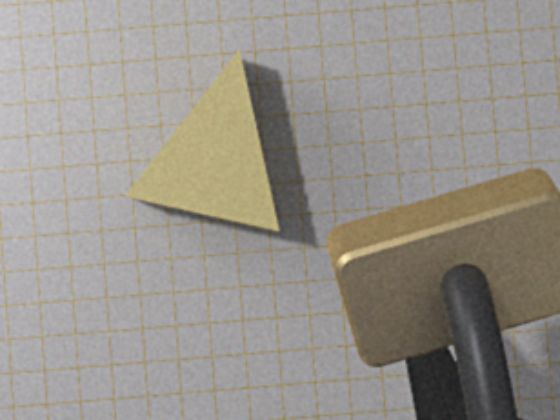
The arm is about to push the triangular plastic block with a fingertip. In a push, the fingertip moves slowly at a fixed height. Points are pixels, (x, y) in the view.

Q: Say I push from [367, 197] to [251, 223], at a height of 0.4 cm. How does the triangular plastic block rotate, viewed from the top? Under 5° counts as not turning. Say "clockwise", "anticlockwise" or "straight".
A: clockwise
